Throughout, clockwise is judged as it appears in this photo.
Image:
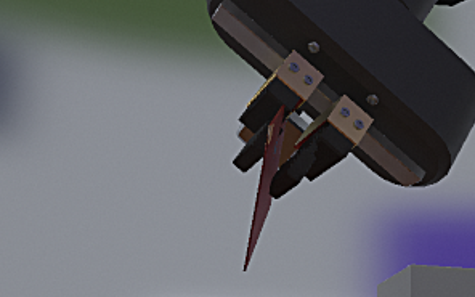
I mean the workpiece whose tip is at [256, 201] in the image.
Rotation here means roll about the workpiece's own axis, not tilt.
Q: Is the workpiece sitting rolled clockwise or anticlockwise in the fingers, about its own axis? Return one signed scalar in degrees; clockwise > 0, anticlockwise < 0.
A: -31

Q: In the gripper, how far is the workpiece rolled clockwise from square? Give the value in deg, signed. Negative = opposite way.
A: -31
